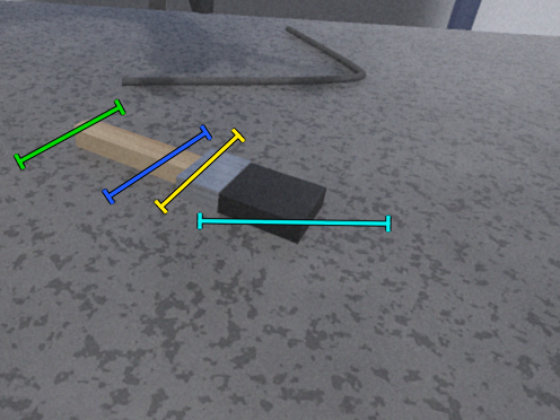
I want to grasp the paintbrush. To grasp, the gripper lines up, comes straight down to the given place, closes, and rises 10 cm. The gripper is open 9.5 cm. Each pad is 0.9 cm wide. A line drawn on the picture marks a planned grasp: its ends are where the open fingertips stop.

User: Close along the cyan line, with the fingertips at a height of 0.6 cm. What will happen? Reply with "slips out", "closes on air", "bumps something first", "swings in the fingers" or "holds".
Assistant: slips out
